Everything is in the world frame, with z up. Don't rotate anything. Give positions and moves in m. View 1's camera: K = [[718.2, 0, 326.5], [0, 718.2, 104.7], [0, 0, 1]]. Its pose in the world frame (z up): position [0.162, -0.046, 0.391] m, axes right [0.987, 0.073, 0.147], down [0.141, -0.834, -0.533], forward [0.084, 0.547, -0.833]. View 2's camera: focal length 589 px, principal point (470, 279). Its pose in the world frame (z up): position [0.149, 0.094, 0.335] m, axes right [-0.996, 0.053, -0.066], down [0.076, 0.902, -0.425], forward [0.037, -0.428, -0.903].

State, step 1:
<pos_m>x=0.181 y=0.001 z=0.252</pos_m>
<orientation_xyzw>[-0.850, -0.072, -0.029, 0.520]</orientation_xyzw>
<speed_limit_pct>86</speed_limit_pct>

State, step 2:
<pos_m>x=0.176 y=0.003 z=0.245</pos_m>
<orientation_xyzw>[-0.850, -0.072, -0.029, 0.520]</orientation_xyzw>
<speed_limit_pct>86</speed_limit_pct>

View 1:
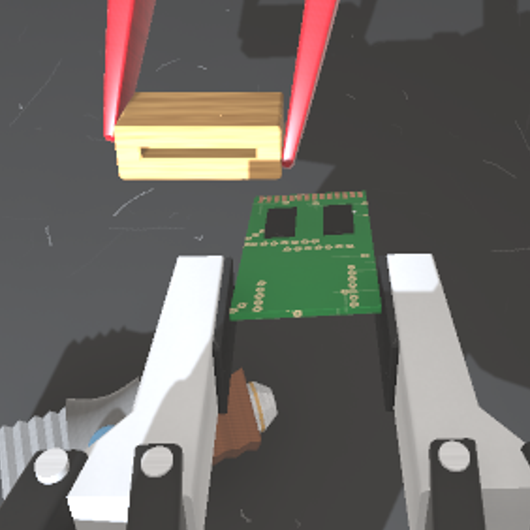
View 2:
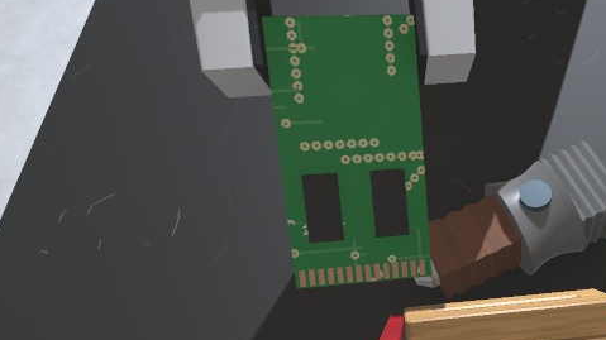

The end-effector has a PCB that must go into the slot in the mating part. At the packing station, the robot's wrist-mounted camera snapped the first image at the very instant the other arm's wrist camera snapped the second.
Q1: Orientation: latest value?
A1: [-0.850, -0.072, -0.029, 0.520]

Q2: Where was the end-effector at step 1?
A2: x=0.181 y=0.001 z=0.252

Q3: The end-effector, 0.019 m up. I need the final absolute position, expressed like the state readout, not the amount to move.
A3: x=0.176 y=0.003 z=0.264
